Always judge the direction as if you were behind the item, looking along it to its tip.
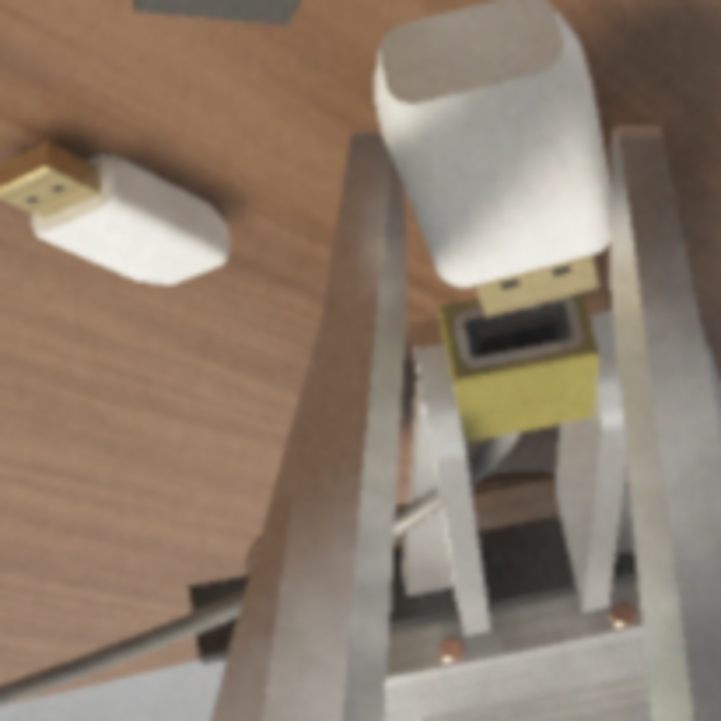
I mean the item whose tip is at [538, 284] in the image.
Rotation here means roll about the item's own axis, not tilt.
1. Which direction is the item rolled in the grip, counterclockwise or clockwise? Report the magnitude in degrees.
Counterclockwise, 11°
